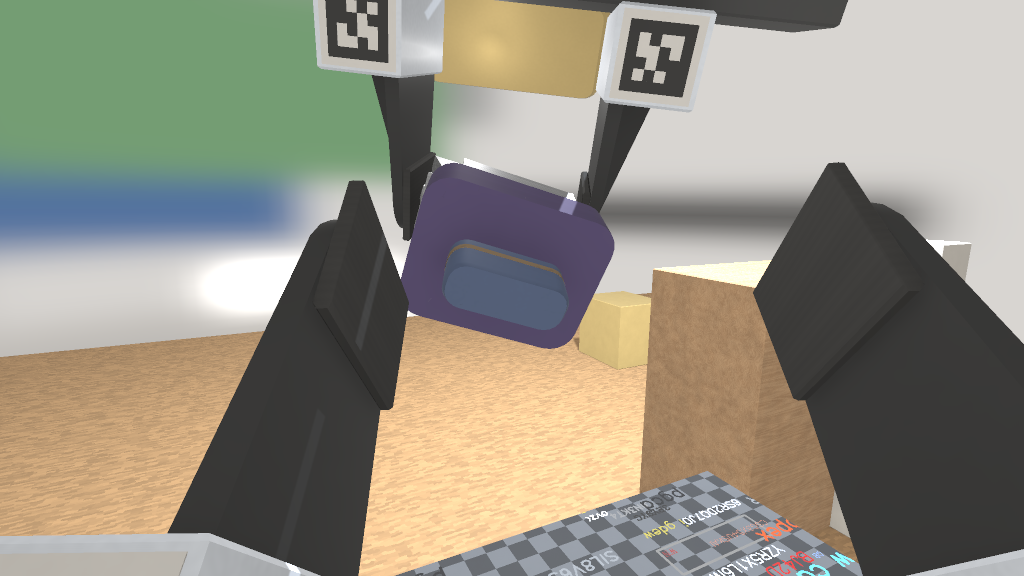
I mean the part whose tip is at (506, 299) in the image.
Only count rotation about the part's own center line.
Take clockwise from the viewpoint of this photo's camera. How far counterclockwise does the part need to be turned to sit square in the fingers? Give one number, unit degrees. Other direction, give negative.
13
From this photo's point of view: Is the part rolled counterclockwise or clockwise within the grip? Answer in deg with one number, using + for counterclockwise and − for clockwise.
-13
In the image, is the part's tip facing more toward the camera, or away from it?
toward
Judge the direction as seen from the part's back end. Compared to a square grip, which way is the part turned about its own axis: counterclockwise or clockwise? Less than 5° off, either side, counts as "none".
counterclockwise
